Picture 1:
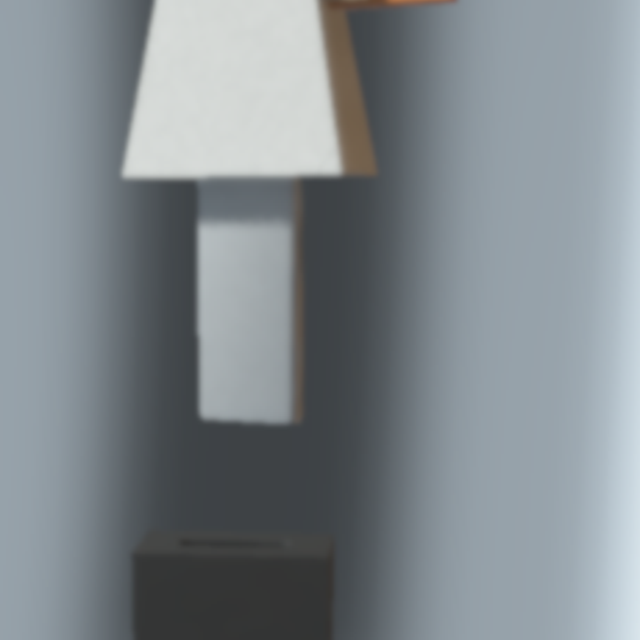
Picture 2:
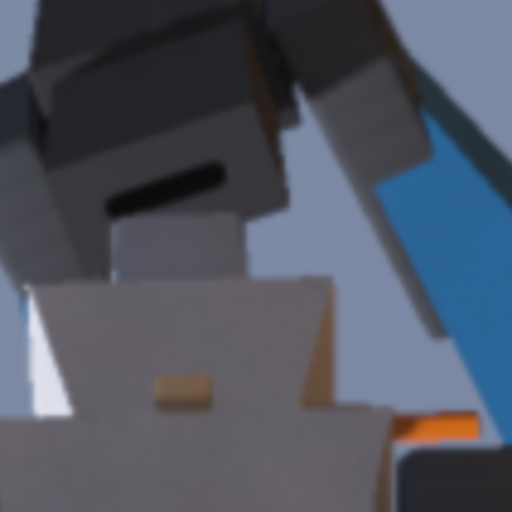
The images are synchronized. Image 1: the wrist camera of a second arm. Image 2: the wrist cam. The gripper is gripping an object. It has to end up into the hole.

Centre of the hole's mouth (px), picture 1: [235, 543]
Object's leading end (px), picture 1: [250, 419]
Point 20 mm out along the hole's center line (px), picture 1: [233, 292]
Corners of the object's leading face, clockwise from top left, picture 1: [200, 418], [208, 416], [300, 421], [293, 423]
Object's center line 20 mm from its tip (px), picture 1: [249, 162]
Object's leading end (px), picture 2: [179, 225]
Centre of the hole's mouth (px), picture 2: [167, 191]
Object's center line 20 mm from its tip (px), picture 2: [182, 349]
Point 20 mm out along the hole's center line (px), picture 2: [168, 304]
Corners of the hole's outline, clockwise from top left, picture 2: [102, 199], [222, 158], [231, 182], [112, 223]
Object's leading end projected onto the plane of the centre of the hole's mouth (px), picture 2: [177, 173]
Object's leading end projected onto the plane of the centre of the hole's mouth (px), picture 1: [250, 541]
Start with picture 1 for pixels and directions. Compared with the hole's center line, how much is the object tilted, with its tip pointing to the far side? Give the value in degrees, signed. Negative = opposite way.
0
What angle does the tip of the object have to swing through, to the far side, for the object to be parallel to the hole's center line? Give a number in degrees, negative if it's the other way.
0
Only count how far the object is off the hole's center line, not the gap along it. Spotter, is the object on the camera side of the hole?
No
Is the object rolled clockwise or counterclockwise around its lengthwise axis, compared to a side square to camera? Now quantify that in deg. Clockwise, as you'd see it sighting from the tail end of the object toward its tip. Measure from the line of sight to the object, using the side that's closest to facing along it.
Clockwise, 24°
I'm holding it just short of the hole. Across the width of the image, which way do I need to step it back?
To the left.
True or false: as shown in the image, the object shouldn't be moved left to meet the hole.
False
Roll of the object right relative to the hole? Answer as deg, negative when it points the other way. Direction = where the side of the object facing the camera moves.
-18
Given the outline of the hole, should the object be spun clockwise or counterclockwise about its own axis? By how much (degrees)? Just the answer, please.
Counterclockwise, 18°
